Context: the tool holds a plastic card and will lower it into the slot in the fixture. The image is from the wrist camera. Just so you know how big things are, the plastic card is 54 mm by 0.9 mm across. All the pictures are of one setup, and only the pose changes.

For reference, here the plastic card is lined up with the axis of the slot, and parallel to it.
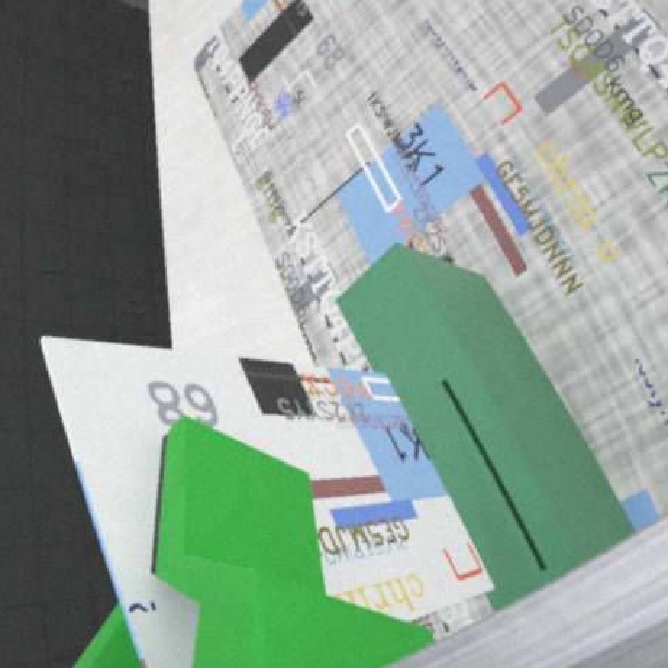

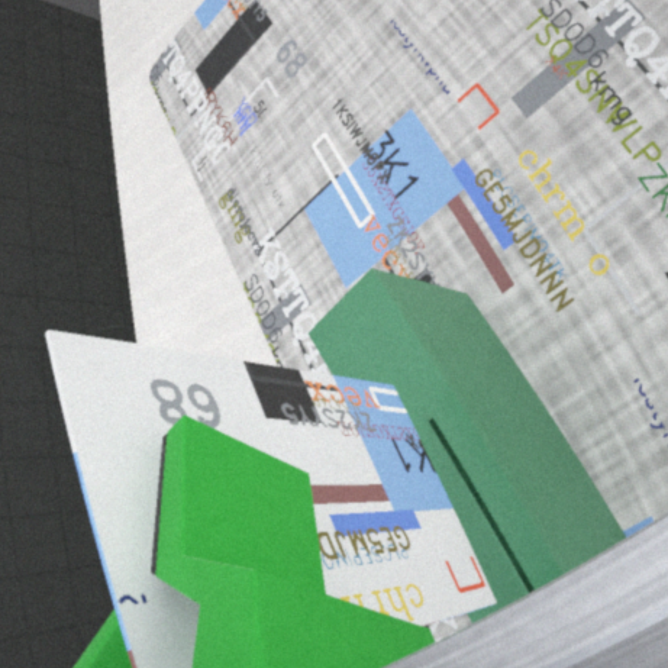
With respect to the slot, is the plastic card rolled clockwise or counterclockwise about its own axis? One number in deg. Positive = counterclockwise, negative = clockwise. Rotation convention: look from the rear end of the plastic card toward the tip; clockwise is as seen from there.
-2
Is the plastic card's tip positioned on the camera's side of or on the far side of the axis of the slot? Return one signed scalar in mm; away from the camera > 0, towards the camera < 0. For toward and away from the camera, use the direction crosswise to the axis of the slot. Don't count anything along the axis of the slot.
3
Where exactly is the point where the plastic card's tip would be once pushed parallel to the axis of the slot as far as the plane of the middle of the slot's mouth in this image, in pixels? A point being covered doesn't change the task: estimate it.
[470, 484]

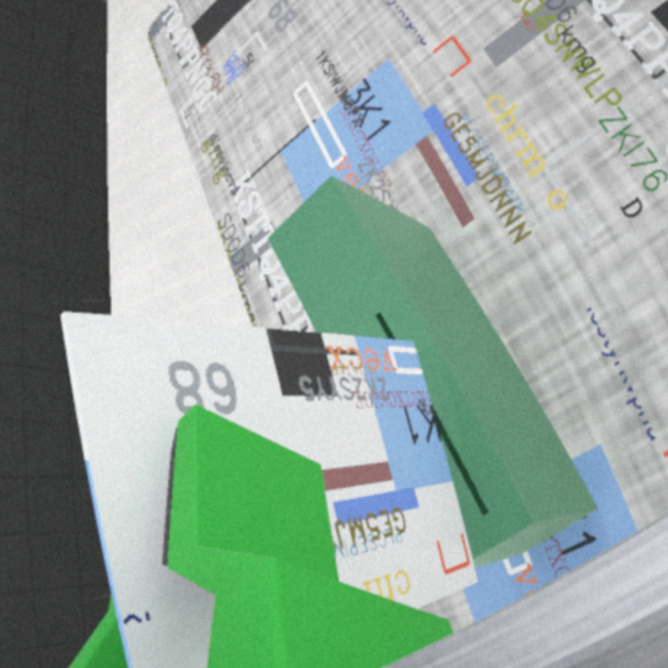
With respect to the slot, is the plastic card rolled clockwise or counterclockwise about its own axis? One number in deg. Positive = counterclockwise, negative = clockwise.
-15
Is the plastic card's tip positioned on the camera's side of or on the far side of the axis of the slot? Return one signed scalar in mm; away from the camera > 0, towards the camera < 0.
-8
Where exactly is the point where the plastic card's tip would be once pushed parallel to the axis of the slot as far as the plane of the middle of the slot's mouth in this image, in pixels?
[456, 460]

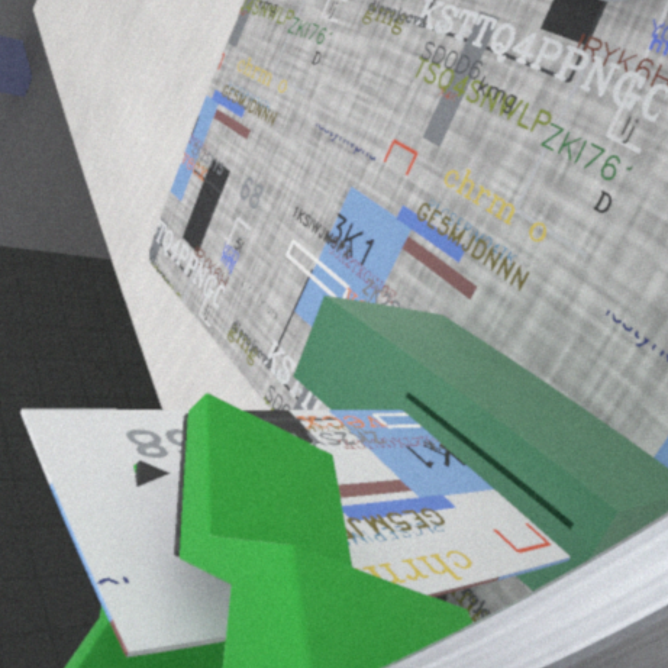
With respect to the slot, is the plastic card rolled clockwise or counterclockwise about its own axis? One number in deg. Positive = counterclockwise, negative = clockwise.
0
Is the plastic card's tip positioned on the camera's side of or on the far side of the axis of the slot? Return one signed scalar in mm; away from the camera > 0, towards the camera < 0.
-7
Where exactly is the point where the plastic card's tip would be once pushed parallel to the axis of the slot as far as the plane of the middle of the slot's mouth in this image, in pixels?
[511, 474]

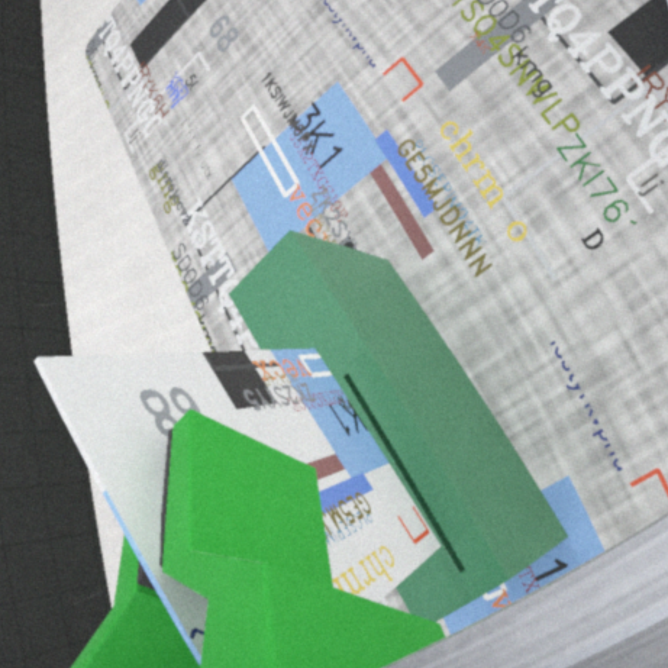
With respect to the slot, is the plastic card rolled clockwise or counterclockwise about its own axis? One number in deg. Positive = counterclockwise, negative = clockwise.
-2
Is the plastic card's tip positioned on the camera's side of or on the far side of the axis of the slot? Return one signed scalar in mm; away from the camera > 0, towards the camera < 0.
3
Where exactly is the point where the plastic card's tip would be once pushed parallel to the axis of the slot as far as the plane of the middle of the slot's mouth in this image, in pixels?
[389, 444]

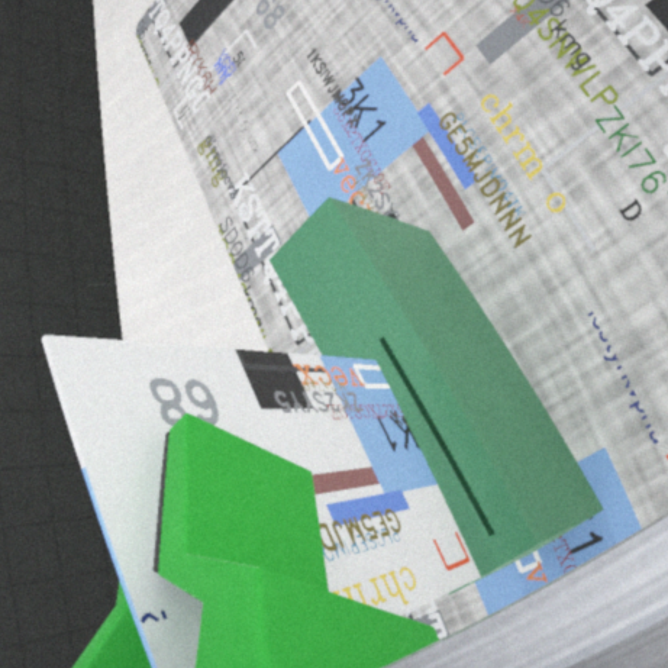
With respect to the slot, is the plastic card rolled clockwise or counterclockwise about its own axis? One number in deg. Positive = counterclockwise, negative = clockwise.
-3
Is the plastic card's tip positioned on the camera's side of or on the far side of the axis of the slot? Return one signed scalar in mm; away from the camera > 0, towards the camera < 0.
-3
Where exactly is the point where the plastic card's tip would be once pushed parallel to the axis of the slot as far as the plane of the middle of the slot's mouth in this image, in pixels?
[450, 461]
